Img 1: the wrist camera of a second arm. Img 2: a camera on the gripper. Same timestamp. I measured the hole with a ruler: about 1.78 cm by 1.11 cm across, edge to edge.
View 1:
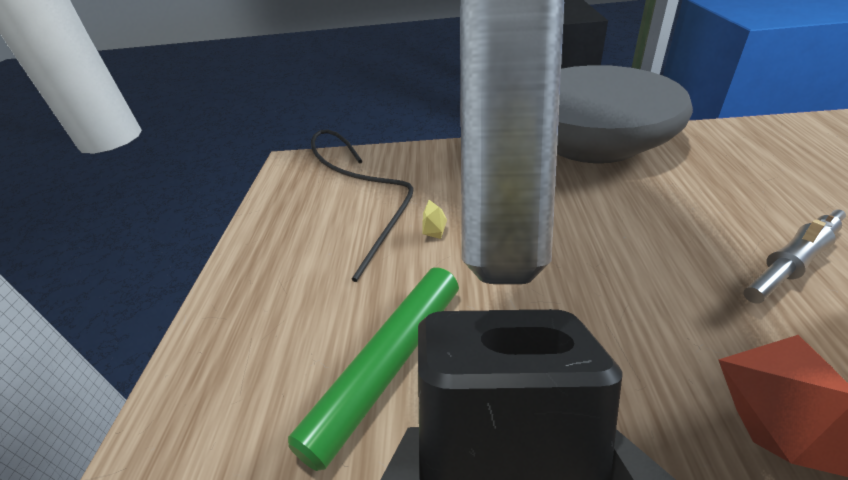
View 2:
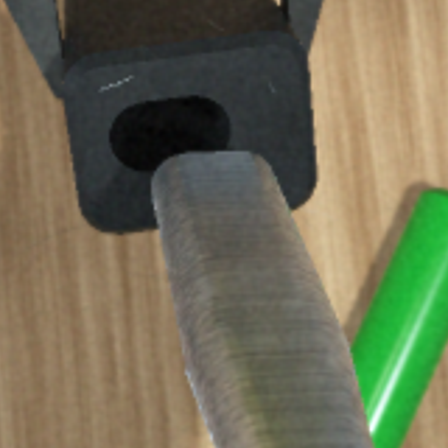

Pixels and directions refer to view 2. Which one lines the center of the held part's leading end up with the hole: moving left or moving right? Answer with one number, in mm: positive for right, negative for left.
-4.0

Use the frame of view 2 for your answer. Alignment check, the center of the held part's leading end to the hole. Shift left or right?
Left

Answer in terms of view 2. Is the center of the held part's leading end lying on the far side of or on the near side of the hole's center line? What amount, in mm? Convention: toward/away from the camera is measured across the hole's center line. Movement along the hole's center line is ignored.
Far side, 2.1 mm

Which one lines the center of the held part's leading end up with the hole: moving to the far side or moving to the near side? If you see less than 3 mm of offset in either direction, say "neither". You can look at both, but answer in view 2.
neither

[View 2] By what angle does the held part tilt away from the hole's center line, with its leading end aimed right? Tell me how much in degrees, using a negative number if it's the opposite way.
-1

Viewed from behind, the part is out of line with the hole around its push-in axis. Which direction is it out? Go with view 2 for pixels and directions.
Clockwise
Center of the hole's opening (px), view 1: [526, 339]
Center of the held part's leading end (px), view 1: [505, 278]
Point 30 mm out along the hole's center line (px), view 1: [534, 185]
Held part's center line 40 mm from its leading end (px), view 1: [510, 52]
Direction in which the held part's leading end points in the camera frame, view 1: [0.03, 0.96, 0.26]
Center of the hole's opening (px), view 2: [170, 134]
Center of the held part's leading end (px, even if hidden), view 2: [209, 174]
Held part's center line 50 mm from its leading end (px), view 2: [272, 376]
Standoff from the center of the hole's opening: 12.0 mm
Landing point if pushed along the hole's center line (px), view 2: [200, 141]
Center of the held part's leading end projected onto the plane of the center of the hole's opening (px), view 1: [503, 336]

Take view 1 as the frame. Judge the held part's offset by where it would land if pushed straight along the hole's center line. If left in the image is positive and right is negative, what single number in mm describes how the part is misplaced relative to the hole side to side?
+4.5 mm
